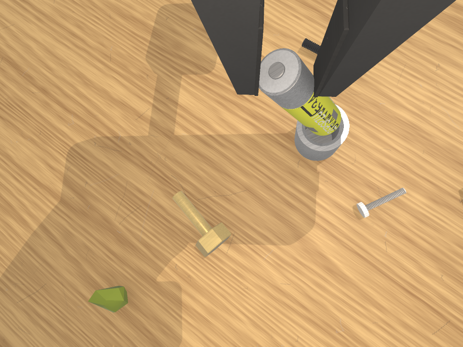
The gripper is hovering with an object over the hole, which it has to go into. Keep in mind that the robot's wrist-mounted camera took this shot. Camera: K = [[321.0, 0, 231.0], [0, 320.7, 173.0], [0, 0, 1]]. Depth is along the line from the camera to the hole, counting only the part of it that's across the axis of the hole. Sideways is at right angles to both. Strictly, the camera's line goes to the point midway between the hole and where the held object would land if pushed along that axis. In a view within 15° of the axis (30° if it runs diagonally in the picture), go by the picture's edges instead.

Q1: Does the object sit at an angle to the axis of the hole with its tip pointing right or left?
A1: Right
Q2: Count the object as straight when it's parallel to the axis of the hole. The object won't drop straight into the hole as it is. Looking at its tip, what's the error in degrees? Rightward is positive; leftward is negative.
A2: +20°
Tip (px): (324, 119)
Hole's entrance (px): (322, 126)
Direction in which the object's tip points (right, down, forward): [0.51, 0.13, 0.85]
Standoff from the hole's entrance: 6 mm
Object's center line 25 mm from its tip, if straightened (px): (330, 103)
